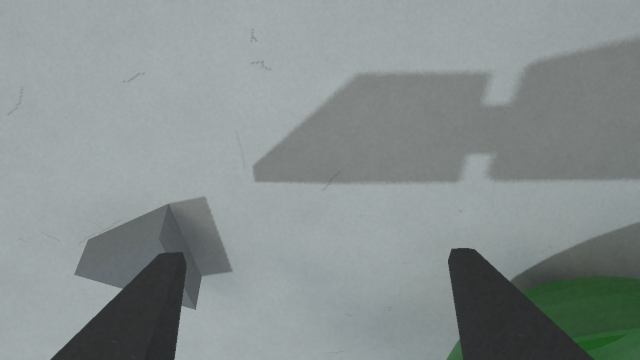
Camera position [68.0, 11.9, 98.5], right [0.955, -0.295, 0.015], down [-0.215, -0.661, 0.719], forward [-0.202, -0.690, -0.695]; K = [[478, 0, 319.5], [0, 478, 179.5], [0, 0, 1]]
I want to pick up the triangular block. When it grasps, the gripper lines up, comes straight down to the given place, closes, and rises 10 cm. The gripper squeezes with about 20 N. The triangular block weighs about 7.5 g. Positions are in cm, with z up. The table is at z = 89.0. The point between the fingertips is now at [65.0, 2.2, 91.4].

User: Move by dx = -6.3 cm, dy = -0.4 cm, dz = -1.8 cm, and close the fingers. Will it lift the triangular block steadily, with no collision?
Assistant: Yes.

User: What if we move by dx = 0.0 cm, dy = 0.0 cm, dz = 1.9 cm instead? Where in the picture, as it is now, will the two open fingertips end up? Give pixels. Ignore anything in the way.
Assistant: [169, 326] and [466, 322]

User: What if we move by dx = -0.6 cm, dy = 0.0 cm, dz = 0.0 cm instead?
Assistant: [164, 262] and [426, 258]
